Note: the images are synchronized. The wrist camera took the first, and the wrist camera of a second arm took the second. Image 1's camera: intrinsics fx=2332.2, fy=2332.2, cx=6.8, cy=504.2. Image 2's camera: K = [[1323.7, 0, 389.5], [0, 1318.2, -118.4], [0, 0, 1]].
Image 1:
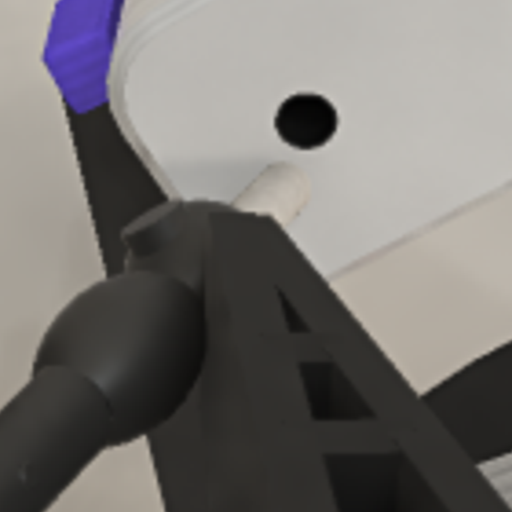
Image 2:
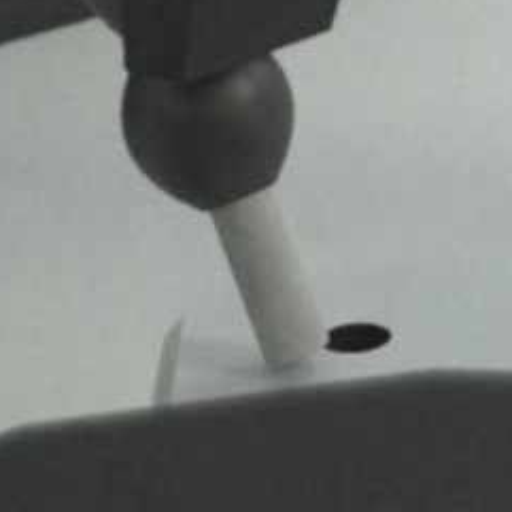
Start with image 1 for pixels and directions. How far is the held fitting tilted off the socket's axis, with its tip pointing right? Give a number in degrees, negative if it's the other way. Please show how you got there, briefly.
Tip at (287, 185)
30 mm back along its center line: (82, 398)
If it were straight, that would be at (268, 432)
The difference has a component of 189.9 px left
At about 17.54 px/mm, that's 189.9 / 17.54 = 10.8 mm
Its tail end leans asin(10.8 / 30) = 21° that way, so its tip points right
=> 21

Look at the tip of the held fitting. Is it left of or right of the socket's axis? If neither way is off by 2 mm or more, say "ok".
ok

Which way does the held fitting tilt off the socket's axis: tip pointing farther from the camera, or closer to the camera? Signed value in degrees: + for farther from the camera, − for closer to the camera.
0

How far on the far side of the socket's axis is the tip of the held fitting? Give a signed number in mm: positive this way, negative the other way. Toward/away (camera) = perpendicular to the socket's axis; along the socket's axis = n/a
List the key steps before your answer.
Image 1: tip at (287, 185), socket at (306, 121)
Image 2: tip at (298, 353), socket at (355, 337)
Let g be the gap along the axis, d the offset away from image 1's camera, and s the offset to the right in image 1
s ≈ -0.9 mm
In image 1 it looks 4.3 mm out along the axis: 0.44 g + 0.9 d + 0.01 s = 4.3
In image 2 it looks -0.6 mm out along the axis: 0.92 g - 0.33 d - 0.21 s = -0.6
Solving: g = 0.7 mm, d = 4.4 mm
=> 4.4
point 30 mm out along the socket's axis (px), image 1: (290, 360)
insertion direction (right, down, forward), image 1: [0.13, -0.58, 0.81]
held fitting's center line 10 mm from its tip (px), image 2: (233, 179)
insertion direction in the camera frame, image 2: [0.06, 1.00, 0.08]
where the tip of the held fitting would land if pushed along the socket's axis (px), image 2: (299, 366)
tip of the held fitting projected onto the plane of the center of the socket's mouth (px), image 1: (287, 180)
